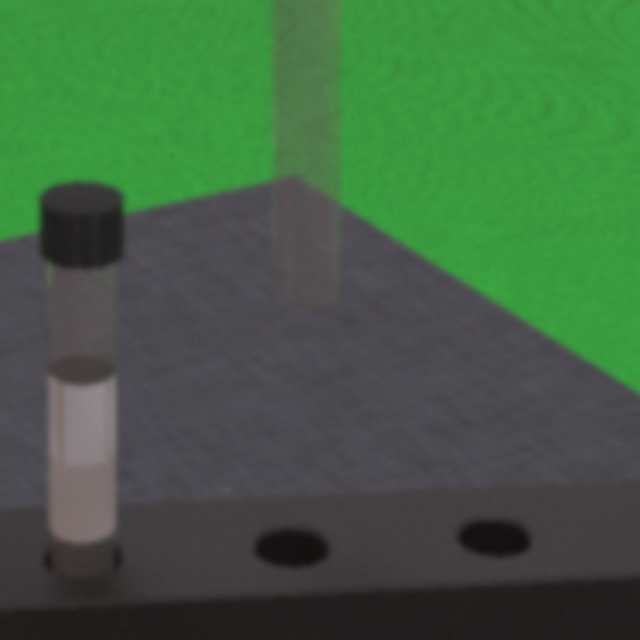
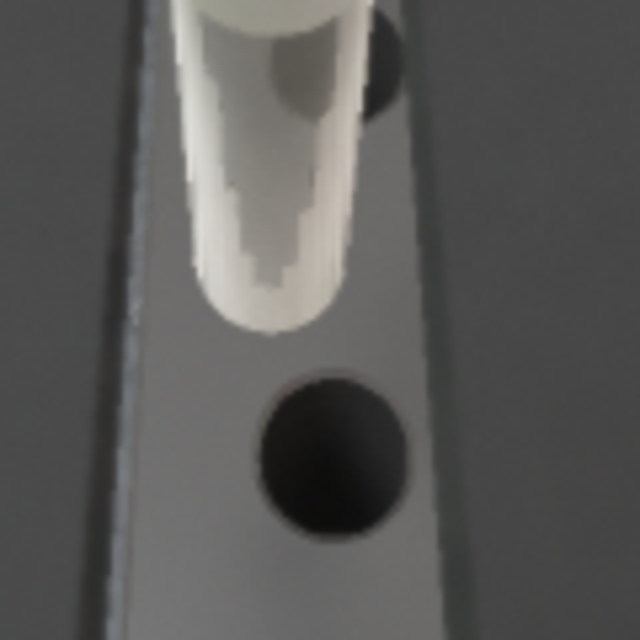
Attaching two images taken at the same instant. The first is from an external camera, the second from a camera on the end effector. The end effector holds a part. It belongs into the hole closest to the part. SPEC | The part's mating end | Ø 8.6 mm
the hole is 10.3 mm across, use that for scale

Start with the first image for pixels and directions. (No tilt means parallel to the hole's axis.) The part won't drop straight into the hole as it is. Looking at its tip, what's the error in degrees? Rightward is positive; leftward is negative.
+3°

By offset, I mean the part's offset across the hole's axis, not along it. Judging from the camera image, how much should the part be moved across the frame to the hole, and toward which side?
0.7 mm toward the left

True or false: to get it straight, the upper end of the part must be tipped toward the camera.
False

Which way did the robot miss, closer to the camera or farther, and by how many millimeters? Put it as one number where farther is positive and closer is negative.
+3.6 mm
